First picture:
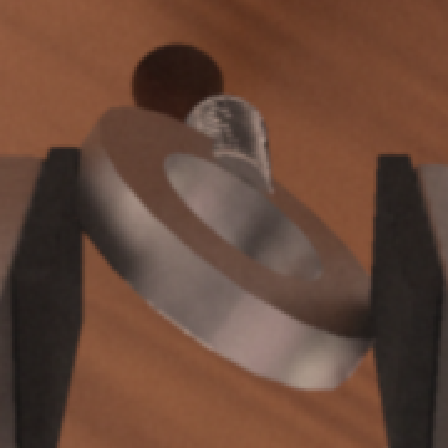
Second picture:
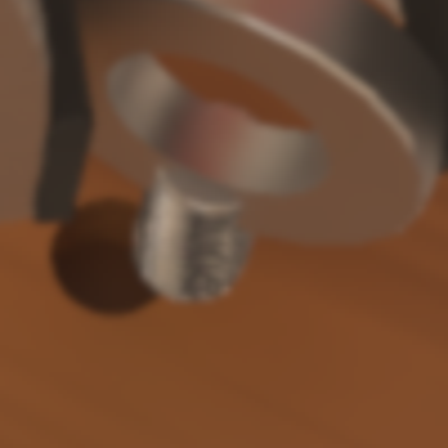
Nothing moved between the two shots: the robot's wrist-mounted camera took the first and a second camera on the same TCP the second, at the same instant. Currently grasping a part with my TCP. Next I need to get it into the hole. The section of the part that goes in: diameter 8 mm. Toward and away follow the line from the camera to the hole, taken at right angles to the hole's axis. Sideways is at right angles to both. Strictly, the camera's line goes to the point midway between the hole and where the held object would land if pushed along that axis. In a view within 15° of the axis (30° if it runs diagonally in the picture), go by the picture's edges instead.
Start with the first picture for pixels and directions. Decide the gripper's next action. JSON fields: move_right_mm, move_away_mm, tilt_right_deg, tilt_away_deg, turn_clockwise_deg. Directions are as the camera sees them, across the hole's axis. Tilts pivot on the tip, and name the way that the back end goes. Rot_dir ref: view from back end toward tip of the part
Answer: {"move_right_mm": -4.8, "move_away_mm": -1.8, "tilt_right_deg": 0, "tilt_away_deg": 7, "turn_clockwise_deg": 0}
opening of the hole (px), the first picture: (177, 87)
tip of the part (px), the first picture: (225, 134)
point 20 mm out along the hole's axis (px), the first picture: (166, 185)
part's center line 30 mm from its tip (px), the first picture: (225, 271)
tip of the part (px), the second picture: (189, 252)
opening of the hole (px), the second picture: (111, 256)
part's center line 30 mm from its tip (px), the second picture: (243, 49)
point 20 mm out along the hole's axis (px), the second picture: (137, 170)
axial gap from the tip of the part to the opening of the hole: 6 mm
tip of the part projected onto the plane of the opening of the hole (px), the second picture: (179, 275)
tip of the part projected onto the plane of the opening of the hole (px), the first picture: (225, 107)
